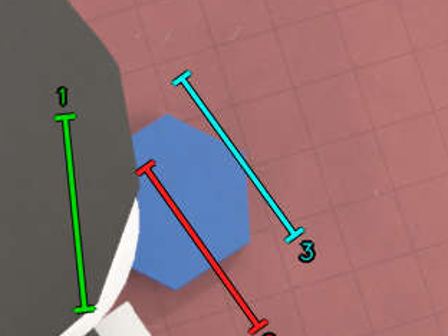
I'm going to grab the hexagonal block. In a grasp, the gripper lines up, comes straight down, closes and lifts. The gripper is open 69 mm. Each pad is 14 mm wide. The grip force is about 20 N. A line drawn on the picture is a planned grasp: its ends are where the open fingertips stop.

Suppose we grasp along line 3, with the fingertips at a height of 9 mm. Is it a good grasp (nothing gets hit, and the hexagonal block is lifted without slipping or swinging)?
No
